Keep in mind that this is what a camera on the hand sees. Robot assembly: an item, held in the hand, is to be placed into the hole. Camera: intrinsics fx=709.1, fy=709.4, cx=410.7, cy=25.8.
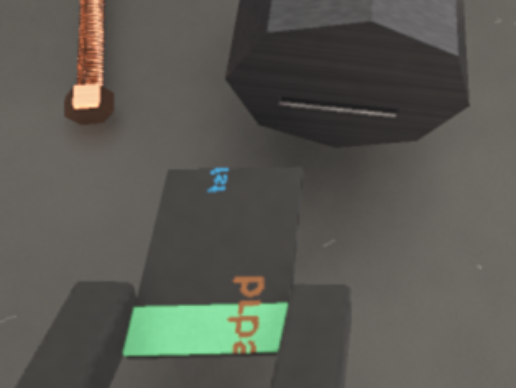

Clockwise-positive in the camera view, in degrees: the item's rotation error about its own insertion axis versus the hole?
-12°
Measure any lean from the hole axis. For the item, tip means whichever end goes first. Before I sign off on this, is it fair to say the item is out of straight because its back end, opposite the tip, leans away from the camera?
No
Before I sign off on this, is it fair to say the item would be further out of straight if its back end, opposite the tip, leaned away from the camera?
No
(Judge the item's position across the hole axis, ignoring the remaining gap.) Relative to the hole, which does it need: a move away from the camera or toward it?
away
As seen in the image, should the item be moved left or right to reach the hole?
Right
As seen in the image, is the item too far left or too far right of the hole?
Too far left
